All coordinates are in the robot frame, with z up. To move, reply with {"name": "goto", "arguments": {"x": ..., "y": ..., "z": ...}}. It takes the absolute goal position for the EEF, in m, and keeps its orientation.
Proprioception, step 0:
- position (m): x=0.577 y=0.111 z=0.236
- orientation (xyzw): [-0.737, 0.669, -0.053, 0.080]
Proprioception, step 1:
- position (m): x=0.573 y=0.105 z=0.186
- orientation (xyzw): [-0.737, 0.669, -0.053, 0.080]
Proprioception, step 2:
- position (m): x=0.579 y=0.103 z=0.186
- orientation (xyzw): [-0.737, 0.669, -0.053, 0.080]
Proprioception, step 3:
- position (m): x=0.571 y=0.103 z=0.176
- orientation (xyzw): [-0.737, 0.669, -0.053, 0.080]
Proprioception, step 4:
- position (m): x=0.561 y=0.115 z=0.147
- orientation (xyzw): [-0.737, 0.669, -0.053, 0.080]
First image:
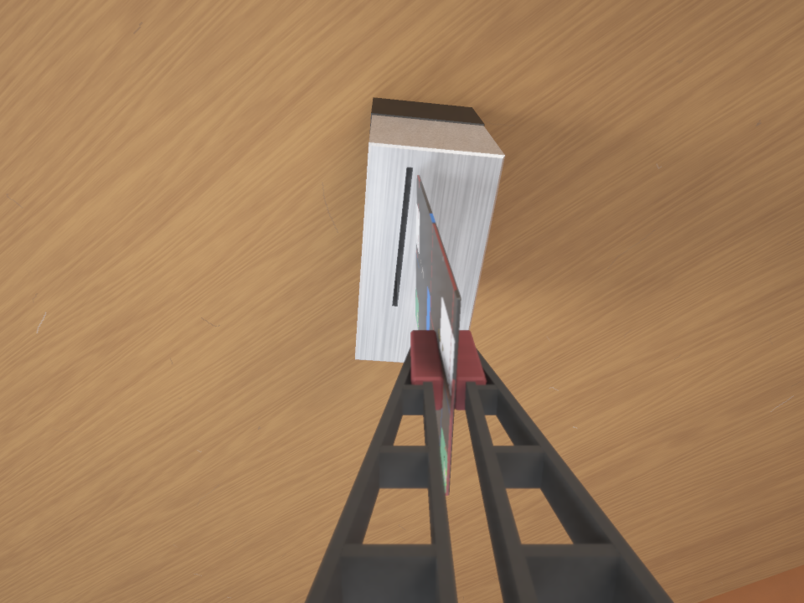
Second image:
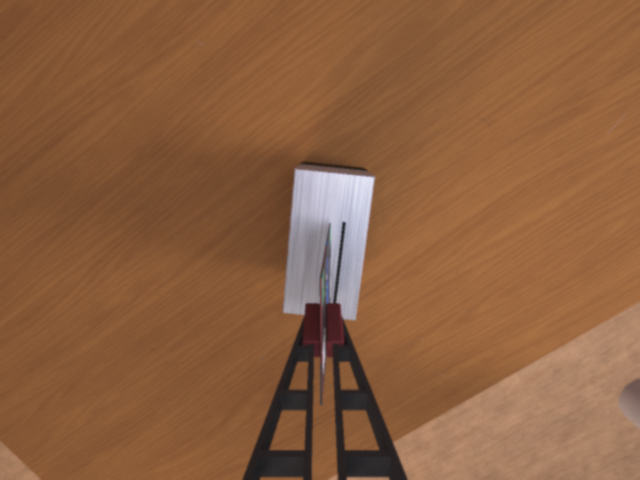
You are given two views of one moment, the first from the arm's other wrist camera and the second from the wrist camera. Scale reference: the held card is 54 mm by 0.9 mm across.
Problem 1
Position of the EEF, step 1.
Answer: x=0.573 y=0.105 z=0.186
